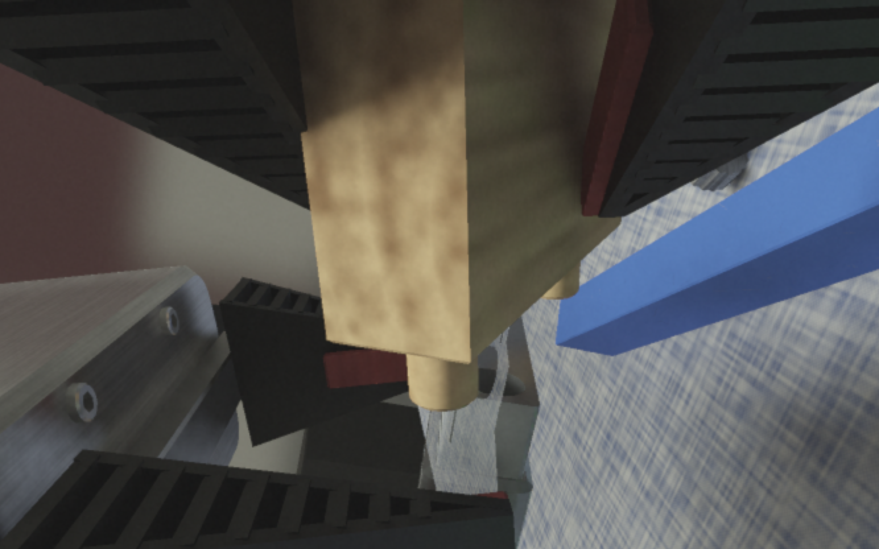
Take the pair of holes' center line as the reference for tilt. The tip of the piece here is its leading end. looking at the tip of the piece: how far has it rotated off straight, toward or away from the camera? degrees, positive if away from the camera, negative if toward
+3.2°
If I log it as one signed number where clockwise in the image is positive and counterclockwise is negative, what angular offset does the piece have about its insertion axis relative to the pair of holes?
23.4°
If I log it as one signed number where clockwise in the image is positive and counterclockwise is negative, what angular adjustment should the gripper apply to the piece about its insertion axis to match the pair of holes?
-23.4°
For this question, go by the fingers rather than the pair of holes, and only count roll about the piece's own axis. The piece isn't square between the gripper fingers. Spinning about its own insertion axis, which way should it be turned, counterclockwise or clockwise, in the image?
counterclockwise
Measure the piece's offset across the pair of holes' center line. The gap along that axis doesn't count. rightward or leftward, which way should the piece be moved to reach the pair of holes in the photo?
leftward
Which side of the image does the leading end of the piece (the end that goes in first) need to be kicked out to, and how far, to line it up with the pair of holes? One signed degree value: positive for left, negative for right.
10.6°
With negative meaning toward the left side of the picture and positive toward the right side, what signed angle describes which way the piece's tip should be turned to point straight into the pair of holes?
-10.6°
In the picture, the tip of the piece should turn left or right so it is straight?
left
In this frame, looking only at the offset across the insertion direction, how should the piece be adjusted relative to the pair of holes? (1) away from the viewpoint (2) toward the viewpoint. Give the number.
1
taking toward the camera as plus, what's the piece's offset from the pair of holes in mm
+10 mm
